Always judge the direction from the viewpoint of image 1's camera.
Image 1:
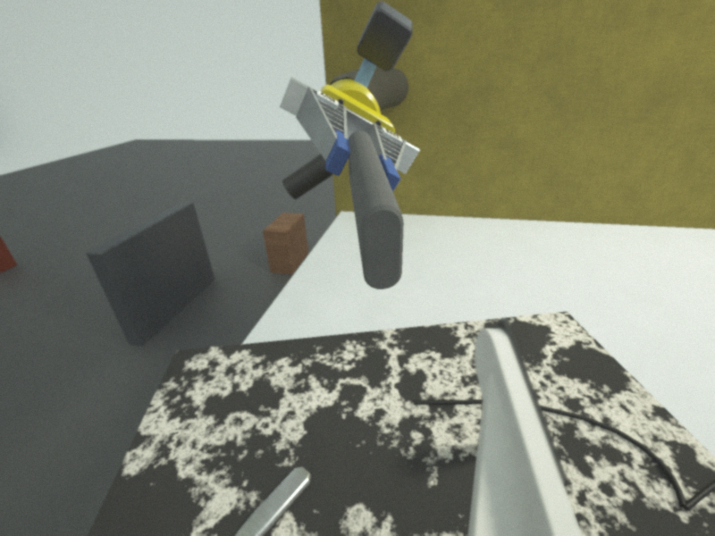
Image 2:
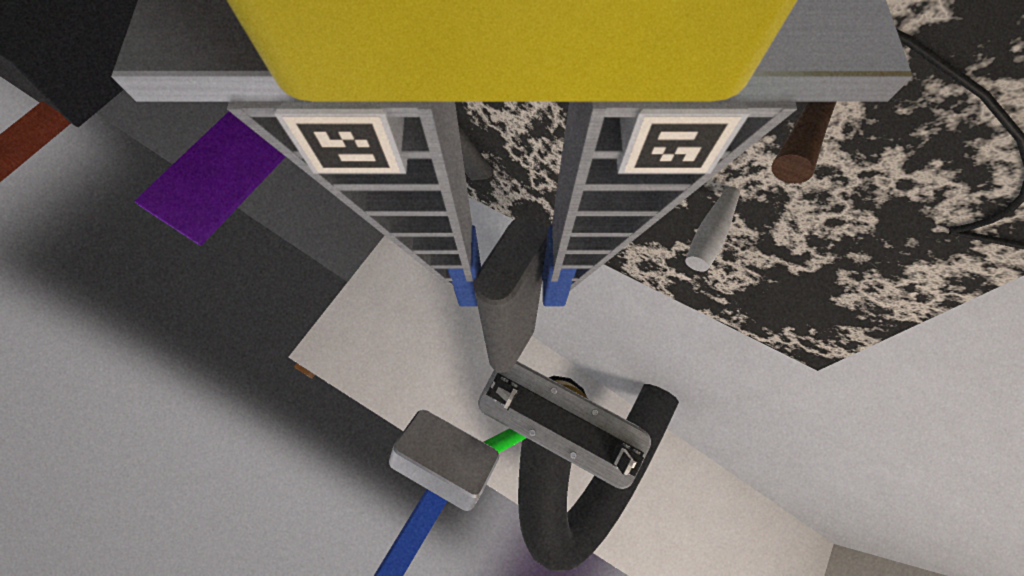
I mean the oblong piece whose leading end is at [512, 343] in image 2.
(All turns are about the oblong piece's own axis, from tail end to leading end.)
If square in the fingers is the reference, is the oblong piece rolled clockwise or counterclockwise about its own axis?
Counterclockwise
